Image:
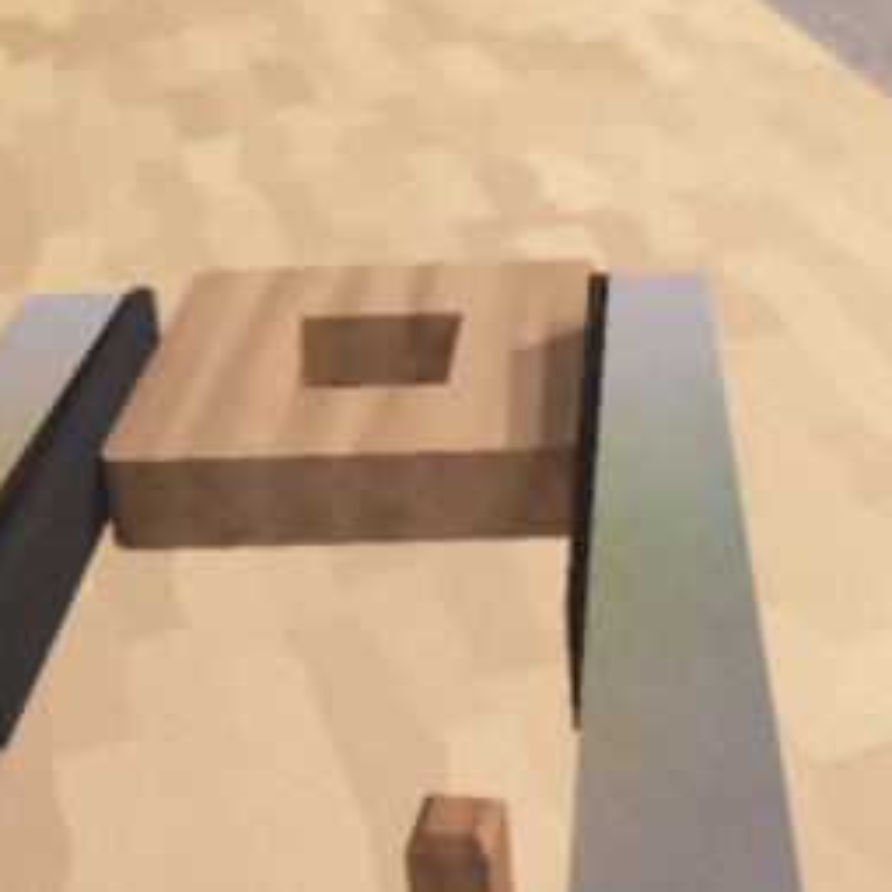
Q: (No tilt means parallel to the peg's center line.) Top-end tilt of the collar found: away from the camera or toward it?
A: The top end is tilted 2° away from the camera.

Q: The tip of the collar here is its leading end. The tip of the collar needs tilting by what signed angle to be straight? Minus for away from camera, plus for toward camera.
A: -2°

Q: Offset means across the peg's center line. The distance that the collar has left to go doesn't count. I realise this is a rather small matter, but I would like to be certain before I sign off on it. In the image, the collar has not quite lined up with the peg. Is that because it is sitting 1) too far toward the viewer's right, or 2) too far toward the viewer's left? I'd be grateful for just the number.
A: 2

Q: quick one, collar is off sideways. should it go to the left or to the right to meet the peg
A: to the right

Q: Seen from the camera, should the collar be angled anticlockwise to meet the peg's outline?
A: No
